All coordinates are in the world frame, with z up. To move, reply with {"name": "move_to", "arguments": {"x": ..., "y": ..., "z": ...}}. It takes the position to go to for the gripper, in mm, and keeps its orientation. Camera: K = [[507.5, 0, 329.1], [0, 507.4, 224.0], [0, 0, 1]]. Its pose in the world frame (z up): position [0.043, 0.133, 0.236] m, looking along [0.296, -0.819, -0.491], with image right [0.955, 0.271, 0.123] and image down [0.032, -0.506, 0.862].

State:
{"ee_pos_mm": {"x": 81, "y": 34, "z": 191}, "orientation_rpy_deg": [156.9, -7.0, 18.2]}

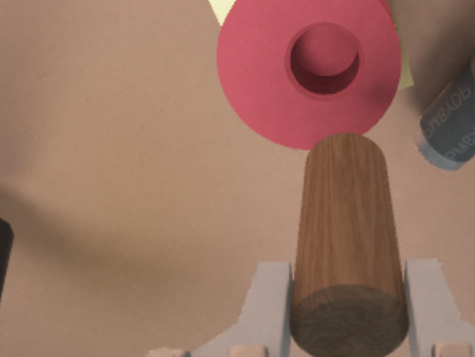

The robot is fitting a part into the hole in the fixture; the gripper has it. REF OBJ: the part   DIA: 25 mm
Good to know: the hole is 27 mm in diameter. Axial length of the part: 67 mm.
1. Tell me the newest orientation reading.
[156.9, -7.0, 18.2]
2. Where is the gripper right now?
{"x": 81, "y": 34, "z": 191}
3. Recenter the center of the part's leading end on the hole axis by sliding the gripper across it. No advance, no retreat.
{"name": "move_to", "arguments": {"x": 71, "y": 42, "z": 186}}
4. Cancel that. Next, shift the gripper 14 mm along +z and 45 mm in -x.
{"name": "move_to", "arguments": {"x": 36, "y": 34, "z": 205}}
